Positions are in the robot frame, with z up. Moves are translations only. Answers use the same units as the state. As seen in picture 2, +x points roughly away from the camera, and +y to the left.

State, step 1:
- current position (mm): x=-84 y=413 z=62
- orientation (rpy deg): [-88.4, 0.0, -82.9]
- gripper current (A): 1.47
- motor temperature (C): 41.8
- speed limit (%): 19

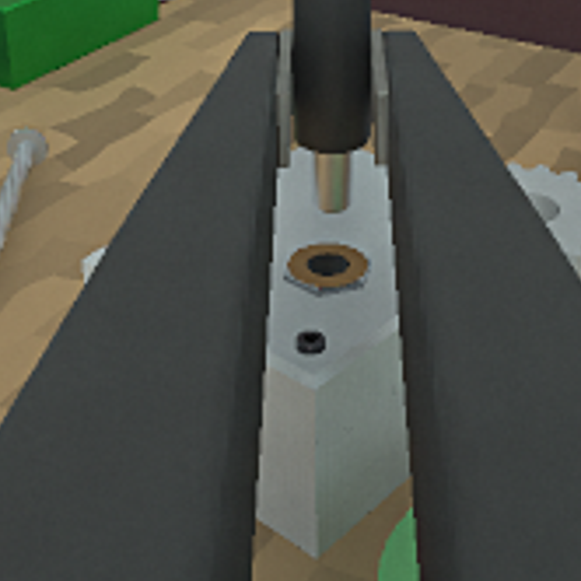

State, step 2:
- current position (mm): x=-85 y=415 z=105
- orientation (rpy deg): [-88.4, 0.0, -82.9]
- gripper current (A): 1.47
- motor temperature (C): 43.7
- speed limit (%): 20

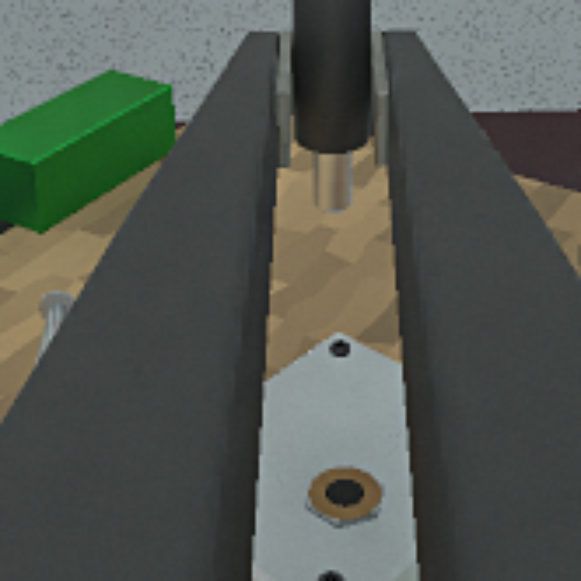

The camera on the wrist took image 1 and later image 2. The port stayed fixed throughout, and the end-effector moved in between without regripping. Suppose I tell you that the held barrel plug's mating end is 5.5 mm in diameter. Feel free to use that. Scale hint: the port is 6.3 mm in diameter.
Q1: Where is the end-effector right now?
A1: x=-85 y=415 z=105
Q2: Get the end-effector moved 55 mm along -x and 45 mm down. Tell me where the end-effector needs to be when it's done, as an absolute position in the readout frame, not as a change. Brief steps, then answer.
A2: Now at x=-85 y=415 z=105
Move by x=-55 y=0 z=-45
x: -85 - 55 = -140
y: 415 + 0 = 415
z: 105 - 45 = 60
So: x=-140 y=415 z=60
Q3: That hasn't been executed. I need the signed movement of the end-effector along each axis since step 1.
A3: x=-1 y=2 z=43
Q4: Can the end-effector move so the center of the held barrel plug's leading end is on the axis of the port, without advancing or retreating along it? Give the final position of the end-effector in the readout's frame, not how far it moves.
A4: x=-82 y=414 z=105
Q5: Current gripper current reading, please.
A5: 1.47 A
